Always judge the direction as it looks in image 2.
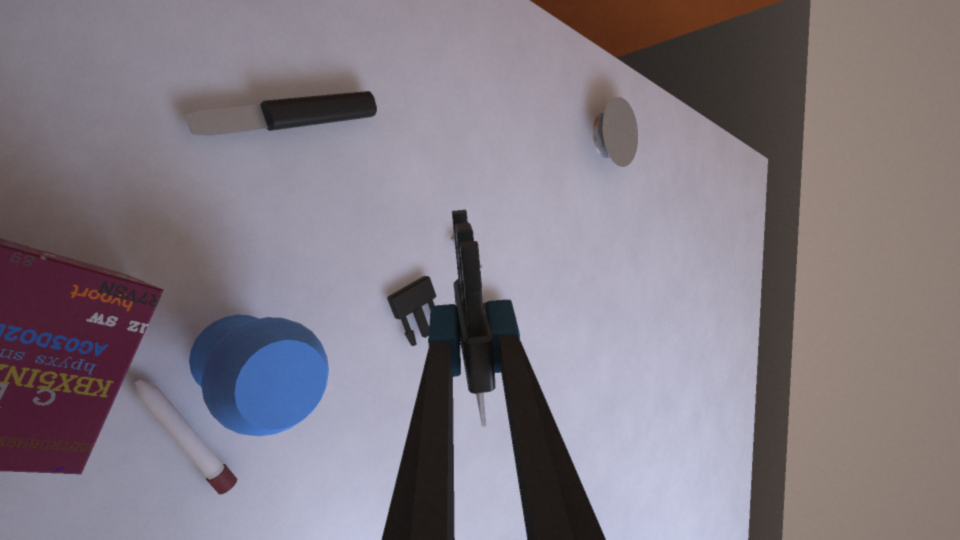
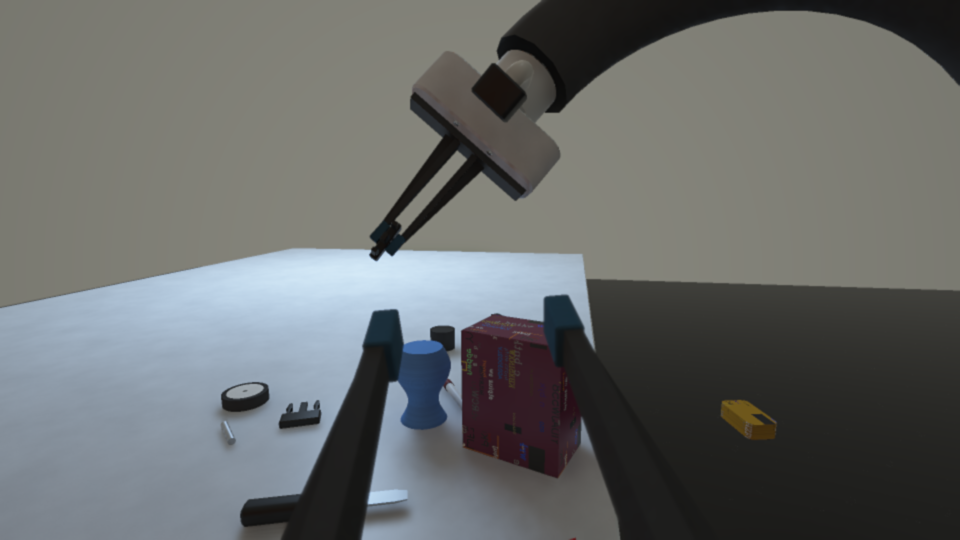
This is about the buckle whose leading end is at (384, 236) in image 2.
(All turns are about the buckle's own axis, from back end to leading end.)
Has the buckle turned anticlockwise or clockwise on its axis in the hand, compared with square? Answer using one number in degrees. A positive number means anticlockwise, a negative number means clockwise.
4
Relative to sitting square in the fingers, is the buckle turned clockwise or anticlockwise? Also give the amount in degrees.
Anticlockwise, 4°
